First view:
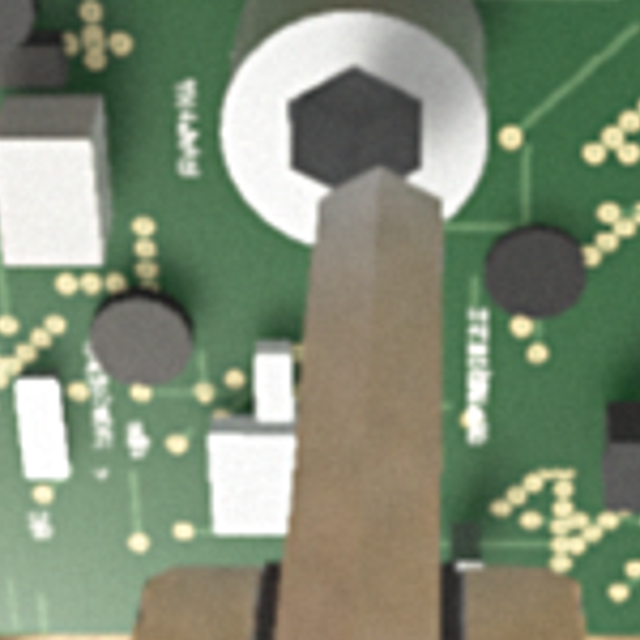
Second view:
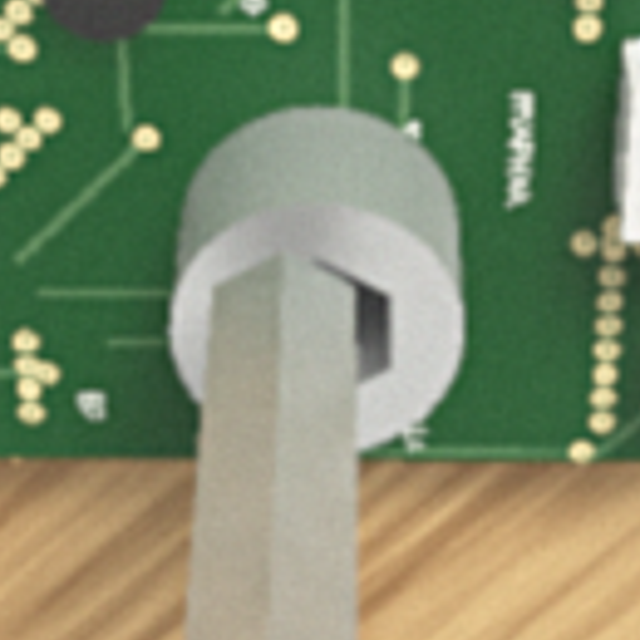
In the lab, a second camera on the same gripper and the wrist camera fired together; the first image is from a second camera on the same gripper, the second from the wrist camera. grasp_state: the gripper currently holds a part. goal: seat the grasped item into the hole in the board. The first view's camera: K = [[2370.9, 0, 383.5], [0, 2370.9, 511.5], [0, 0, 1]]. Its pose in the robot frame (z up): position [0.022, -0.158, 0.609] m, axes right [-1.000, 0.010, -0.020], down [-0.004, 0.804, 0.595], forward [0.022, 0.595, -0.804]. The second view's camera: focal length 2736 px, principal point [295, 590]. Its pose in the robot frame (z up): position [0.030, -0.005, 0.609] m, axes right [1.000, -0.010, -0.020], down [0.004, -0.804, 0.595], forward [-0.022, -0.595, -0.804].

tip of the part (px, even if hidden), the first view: [380, 225]
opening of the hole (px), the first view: [354, 135]
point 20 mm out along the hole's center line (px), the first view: [344, 299]
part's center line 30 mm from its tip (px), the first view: [365, 513]
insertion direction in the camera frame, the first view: [0.02, -0.59, 0.80]
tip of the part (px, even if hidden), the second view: [284, 317]
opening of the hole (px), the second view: [316, 333]
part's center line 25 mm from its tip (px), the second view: [274, 580]
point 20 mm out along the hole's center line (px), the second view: [311, 533]
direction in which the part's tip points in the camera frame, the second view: [0.01, -0.59, 0.81]
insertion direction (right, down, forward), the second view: [0.02, -0.59, 0.80]
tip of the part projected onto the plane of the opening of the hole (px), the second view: [286, 274]
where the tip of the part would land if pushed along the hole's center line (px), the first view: [382, 188]
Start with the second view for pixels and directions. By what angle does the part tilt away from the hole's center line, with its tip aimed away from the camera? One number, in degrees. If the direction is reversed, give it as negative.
1
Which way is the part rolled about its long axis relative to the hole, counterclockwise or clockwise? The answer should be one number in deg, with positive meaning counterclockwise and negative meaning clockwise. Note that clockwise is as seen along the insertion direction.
0
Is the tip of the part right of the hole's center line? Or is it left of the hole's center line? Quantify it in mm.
left, 2 mm
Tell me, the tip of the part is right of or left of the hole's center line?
left
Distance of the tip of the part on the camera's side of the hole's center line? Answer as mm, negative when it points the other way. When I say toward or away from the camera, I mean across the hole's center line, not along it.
4
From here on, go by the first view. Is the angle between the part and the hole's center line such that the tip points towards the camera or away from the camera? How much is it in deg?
towards, 1 degree
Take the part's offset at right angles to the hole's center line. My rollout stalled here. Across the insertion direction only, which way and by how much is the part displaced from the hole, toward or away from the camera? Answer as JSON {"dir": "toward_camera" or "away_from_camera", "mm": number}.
{"dir": "away_from_camera", "mm": 4}
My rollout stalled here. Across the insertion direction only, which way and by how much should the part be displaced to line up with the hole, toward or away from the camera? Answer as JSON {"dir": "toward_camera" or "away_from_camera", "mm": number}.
{"dir": "toward_camera", "mm": 4}
